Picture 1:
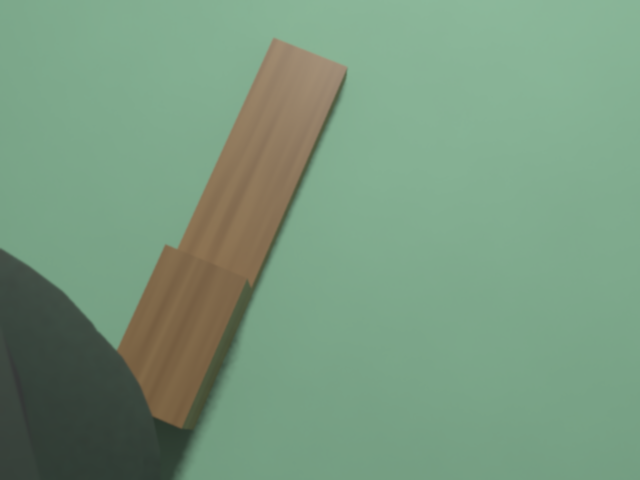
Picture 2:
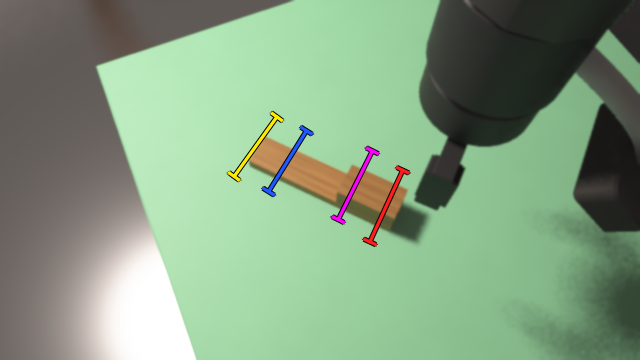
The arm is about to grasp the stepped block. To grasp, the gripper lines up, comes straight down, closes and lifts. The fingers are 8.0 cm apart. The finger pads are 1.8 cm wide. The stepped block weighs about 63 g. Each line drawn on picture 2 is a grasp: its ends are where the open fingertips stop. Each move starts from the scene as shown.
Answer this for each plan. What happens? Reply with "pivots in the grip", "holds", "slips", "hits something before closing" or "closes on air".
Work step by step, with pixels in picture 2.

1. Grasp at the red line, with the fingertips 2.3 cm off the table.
Open fingertips: (369, 241) and (402, 170)
Way in: clear.
The fingers overlap it by 1.3 cm from their tips.
Width at the pads: 3.1 cm
Once gripped, the pads press on it head-on.
Weight: about 63 g
Center of mass: (342, 187), 4.6 cm horizontally from the middle of where it's gripped
The pads can hold that.
Answer: holds

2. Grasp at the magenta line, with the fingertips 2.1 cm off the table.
Open fingertips: (338, 219) and (372, 150)
Way in: clear.
The fingers overlap it by 1.5 cm from their tips.
Width at the pads: 3.2 cm
Once gripped, the pads press on it head-on.
Weight: about 63 g
Center of mass: (342, 187), 1.0 cm horizontally from the middle of where it's gripped
The pads can hold that.
Answer: holds
